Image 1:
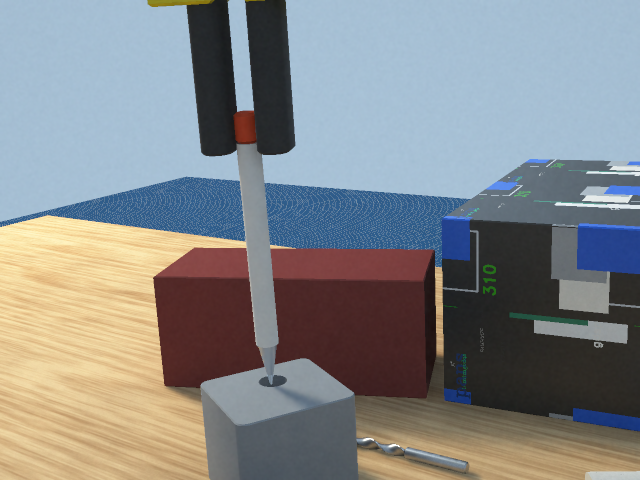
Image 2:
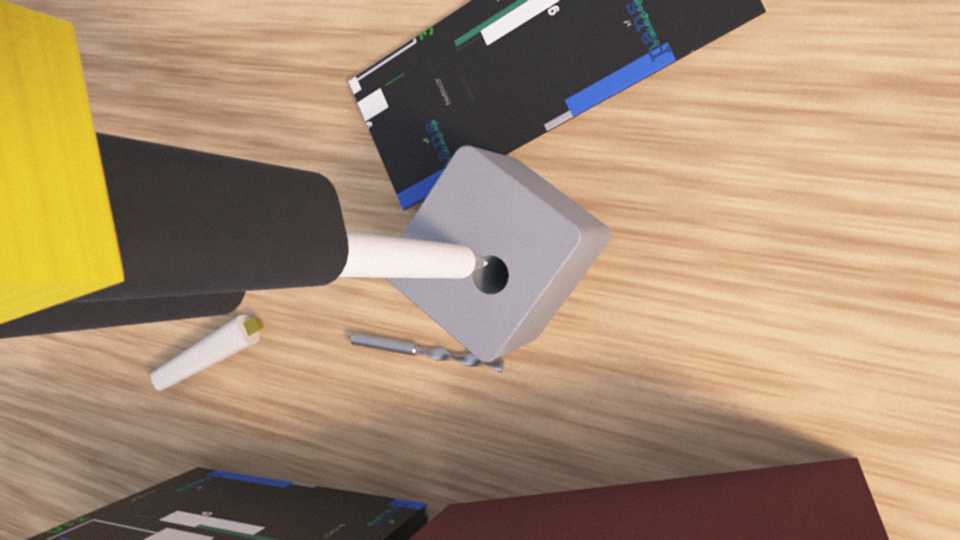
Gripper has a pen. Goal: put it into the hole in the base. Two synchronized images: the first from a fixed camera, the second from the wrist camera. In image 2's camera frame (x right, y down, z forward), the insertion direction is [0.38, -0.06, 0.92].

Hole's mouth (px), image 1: [272, 380]
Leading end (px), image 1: [271, 383]
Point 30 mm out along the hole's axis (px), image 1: [267, 308]
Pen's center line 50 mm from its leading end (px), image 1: [259, 263]
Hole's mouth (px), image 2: [490, 274]
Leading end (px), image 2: [485, 263]
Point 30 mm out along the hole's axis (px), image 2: [445, 282]
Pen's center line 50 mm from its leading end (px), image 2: [397, 257]
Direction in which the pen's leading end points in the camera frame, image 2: [0.40, 0.02, 0.92]
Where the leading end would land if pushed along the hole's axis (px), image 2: [486, 263]
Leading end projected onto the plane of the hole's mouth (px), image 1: [271, 384]
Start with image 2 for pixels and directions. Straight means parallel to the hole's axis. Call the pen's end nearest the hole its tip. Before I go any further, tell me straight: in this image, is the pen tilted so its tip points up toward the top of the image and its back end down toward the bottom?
No
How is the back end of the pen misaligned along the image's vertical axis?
Tilted up
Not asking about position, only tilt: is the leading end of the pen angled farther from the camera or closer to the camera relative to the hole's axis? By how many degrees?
Closer, 0.5 degrees
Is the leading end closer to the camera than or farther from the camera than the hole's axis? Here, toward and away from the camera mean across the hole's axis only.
Farther
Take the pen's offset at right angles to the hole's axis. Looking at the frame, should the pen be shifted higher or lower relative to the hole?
Lower
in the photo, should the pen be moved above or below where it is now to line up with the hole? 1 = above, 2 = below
2
